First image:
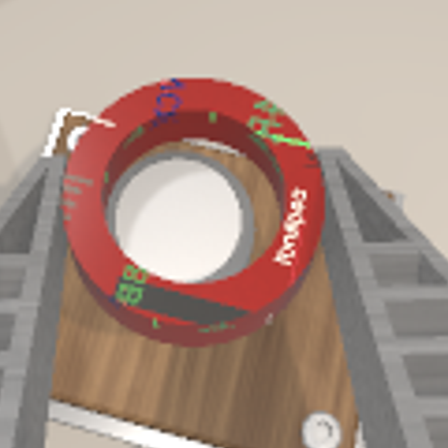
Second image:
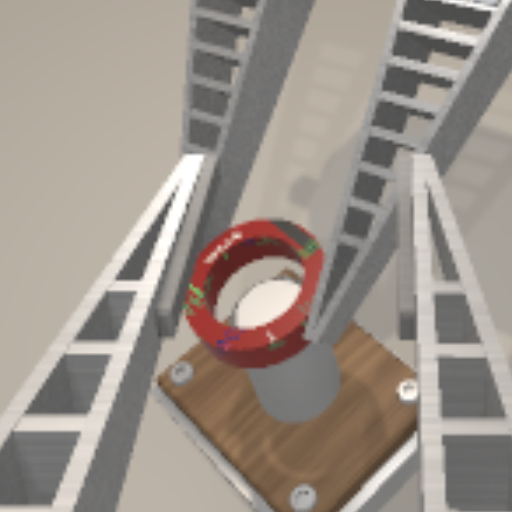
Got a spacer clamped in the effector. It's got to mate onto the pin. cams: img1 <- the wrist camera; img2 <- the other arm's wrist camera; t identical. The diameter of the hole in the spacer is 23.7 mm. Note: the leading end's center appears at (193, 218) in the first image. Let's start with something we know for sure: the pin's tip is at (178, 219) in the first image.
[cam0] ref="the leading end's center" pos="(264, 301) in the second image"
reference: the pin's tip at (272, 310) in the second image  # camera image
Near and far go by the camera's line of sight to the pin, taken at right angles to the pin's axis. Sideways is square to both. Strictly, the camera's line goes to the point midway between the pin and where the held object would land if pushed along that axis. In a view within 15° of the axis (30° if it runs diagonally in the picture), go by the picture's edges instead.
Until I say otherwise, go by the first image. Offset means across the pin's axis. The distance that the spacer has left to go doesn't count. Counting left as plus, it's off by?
-2 mm

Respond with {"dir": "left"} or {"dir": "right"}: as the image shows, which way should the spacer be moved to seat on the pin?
{"dir": "left"}

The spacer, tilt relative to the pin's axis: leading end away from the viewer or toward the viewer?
toward

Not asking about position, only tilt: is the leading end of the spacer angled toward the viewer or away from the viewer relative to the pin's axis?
toward
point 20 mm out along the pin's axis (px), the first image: (176, 169)
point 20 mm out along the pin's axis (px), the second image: (252, 256)
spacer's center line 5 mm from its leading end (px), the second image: (258, 289)
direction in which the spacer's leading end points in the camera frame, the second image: [0.21, 0.70, 0.68]
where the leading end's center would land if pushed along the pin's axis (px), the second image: (266, 305)
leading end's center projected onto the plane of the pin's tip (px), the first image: (192, 222)

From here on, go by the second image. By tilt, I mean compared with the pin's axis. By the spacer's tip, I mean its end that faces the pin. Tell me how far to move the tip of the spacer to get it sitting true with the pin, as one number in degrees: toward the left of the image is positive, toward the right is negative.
5°

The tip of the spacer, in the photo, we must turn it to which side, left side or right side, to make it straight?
left
